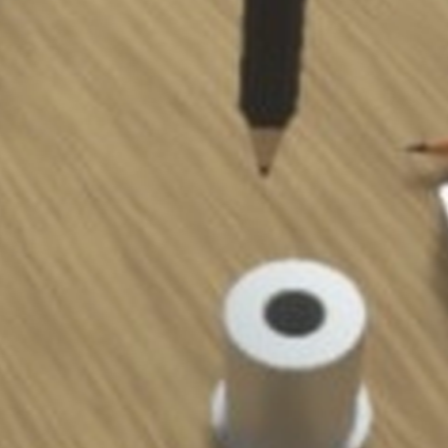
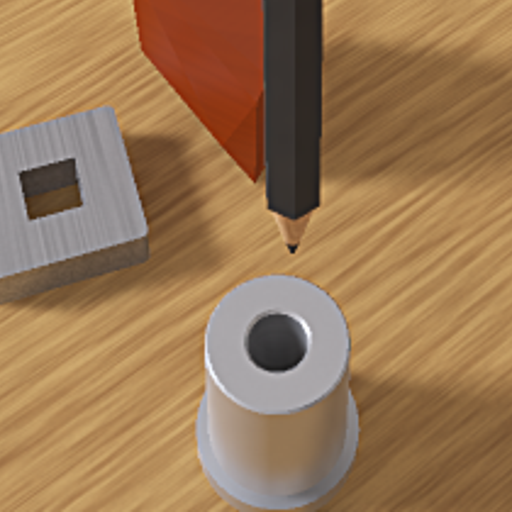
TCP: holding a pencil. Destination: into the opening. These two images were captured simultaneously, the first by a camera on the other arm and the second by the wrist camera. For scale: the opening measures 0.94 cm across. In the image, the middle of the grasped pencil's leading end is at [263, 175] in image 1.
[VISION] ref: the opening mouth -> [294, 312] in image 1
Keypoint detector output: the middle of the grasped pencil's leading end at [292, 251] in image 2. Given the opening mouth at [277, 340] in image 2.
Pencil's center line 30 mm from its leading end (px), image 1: [273, 13]
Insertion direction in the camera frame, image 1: [0.02, 0.57, 0.82]
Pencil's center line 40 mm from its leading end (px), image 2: [292, 56]
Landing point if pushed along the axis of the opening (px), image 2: [291, 371]
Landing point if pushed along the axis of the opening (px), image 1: [262, 320]

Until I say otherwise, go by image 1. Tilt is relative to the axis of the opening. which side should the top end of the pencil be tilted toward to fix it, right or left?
left

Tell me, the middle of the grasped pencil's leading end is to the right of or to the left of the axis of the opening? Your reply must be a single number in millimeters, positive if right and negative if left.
-5.0

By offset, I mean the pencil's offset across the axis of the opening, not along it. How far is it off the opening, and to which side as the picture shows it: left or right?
5.0 mm to the left

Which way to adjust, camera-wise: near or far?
Far.

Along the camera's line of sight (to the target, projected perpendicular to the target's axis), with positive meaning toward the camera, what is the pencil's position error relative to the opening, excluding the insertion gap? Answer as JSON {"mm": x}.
{"mm": 1.7}

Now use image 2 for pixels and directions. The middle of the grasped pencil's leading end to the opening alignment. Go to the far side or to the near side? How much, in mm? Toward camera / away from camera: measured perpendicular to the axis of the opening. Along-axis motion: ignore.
Far side, 4.8 mm

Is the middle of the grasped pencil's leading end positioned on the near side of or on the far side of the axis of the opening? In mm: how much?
Near side, 4.8 mm
